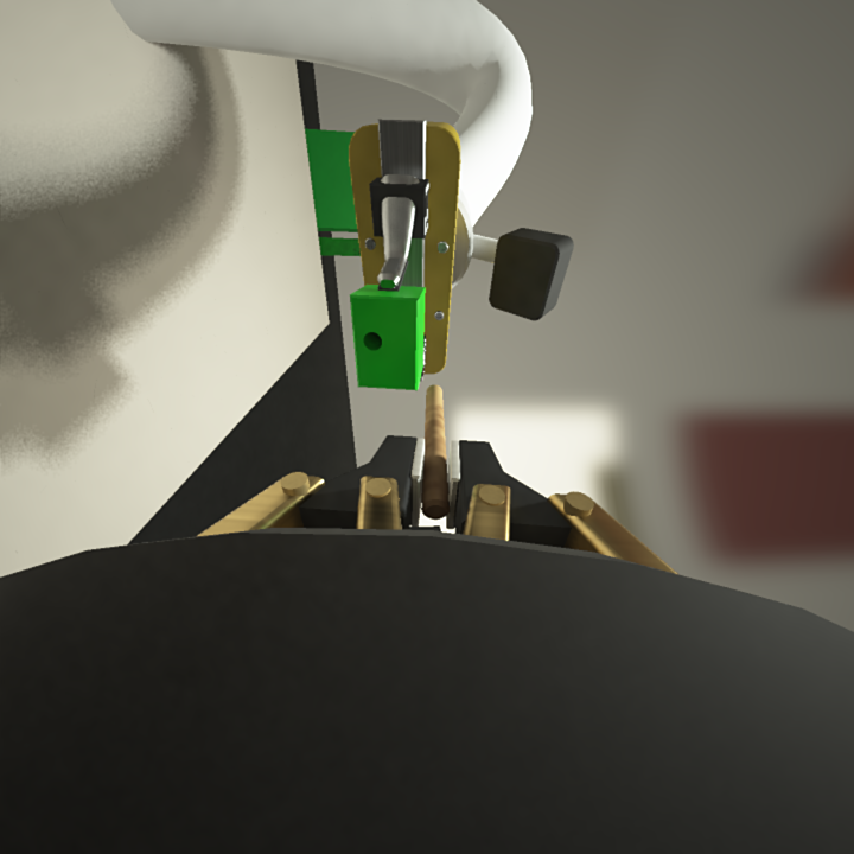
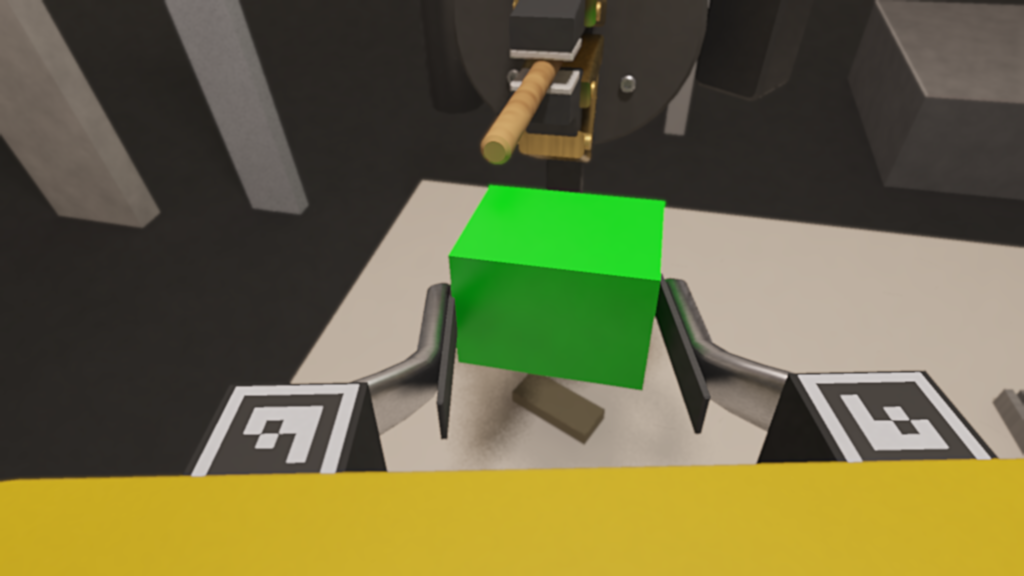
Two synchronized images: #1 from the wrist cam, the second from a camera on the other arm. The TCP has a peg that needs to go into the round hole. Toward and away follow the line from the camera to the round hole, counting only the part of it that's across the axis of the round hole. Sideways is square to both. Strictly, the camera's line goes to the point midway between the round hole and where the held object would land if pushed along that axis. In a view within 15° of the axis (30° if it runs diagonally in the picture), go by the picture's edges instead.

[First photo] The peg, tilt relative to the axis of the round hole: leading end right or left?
Left

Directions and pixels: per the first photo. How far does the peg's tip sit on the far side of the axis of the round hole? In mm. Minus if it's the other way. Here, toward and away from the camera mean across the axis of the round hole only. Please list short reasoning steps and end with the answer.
The first photo: leading end at (434, 391), round hole at (372, 341)
The second photo: leading end at (494, 151), round hole at (579, 263)
Let g be the gap along the axis, d the offset away from the first photo's camera, and s the offset to the right in the first photo
s ≈ 26.6 mm
In the first photo it looks 0.3 mm out along the axis: 0.36 g + 0.88 d - 0.31 s = 0.3
In the second photo it looks 16.3 mm out along the axis: 0.56 g - 0.38 d + 0.74 s = 16.3
Solving: g = 0.4 mm, d = 9.5 mm
=> 9.5

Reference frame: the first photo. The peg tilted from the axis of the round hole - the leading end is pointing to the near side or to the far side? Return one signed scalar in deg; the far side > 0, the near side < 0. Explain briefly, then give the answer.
If it were straight, the peg would be seen about 25° from end-on
It's seen about 24° from end-on
Its tail end leans 25 - 24 = 1° to the near side, so its leading end points to the far side
=> 1
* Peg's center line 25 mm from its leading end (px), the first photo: (434, 425)
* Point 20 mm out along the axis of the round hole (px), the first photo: (358, 361)
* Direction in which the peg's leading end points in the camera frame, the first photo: [0.02, -0.52, 0.86]
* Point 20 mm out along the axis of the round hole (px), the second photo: (591, 216)
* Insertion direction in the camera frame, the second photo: [-0.23, 0.57, -0.79]
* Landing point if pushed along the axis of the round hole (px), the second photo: (493, 152)
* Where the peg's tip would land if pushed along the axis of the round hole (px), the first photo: (434, 390)

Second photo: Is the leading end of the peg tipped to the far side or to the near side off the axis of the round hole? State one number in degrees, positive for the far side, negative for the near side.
3
